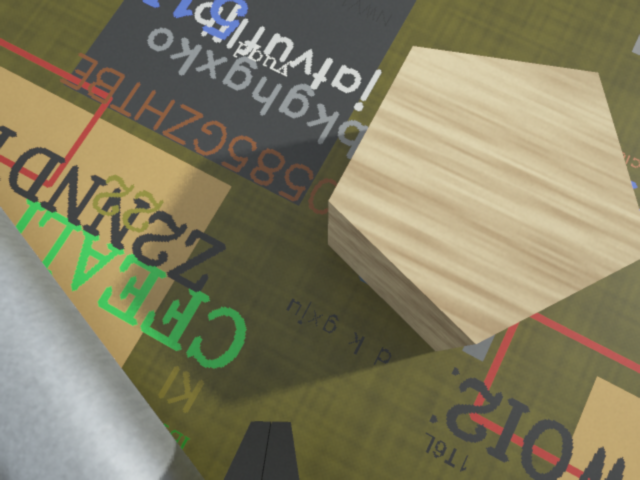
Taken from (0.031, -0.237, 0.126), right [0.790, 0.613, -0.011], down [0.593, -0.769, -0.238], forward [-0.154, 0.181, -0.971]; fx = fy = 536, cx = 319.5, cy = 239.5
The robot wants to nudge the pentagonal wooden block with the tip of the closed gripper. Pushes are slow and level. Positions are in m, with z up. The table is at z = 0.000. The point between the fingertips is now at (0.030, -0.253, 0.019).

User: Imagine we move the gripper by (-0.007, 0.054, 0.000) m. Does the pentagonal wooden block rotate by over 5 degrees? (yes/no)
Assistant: yes

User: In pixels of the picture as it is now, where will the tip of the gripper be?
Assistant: (408, 193)

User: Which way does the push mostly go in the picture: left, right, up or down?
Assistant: up

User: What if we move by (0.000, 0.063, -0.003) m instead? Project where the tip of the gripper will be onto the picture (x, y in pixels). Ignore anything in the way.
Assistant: (458, 187)
